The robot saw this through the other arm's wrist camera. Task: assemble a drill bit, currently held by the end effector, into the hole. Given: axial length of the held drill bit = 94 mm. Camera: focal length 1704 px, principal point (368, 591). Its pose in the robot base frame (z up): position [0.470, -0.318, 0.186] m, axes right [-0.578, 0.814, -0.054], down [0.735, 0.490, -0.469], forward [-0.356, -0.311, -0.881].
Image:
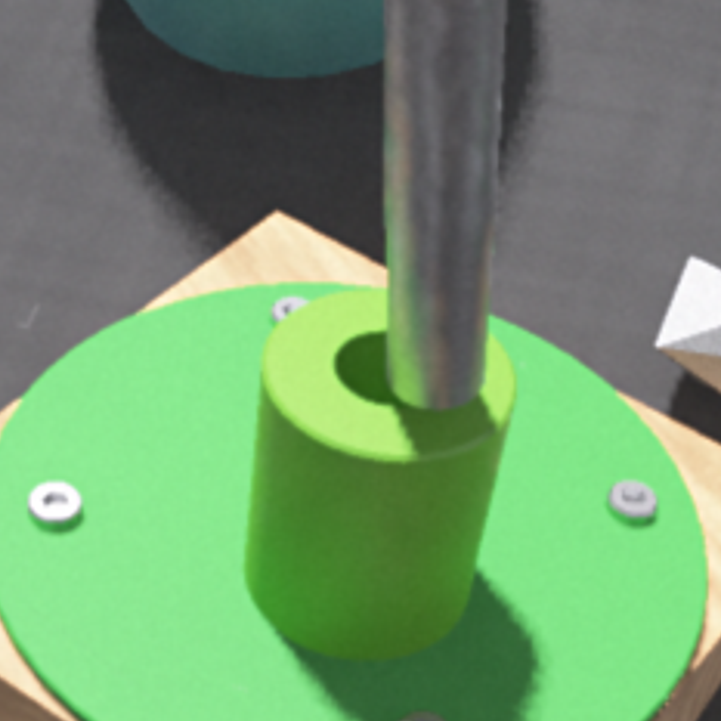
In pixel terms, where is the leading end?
(436, 381)
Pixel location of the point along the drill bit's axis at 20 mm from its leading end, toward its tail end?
(440, 196)
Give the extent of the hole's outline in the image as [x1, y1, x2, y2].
[332, 330, 448, 407]
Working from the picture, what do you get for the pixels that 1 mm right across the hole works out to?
11.1
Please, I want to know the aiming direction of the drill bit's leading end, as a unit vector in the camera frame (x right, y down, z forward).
[0.01, 0.64, 0.77]
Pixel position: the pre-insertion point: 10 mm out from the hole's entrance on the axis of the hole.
(405, 279)
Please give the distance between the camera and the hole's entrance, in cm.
15.4 cm
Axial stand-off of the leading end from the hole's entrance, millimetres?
1.8 mm
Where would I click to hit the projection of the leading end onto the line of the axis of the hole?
(393, 353)
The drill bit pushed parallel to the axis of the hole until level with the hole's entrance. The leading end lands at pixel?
(433, 396)
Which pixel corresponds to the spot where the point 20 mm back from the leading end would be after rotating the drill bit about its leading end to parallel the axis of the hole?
(473, 191)
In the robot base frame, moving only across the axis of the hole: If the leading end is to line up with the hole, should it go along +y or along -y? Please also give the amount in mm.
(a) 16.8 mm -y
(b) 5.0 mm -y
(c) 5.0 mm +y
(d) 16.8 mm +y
b
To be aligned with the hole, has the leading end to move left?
Yes
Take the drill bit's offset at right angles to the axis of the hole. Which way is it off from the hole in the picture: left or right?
Right
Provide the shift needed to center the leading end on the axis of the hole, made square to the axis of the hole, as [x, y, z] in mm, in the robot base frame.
[-0.6, -5.0, -0.2]
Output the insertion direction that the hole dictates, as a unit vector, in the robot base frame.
[0.29, 0.00, -0.96]
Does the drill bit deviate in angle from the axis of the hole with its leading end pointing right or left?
Right
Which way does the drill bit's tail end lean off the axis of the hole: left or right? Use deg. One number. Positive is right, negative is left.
-7
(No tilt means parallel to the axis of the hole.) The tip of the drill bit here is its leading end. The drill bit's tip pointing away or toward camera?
away
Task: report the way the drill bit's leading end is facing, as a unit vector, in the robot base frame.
[0.19, 0.08, -0.98]
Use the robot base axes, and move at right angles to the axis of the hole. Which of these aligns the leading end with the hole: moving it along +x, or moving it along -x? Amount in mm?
0.6 mm -x
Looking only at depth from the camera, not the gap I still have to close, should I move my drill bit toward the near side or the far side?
Toward the far side.
